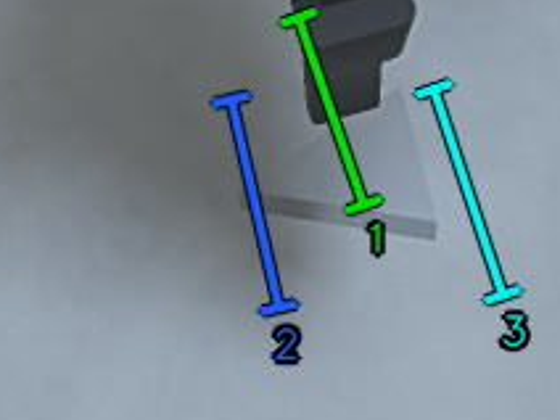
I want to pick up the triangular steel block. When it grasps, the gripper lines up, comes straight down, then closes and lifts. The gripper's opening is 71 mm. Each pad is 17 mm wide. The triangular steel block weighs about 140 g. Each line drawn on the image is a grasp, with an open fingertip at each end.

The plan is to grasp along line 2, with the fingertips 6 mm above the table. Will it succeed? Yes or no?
Yes
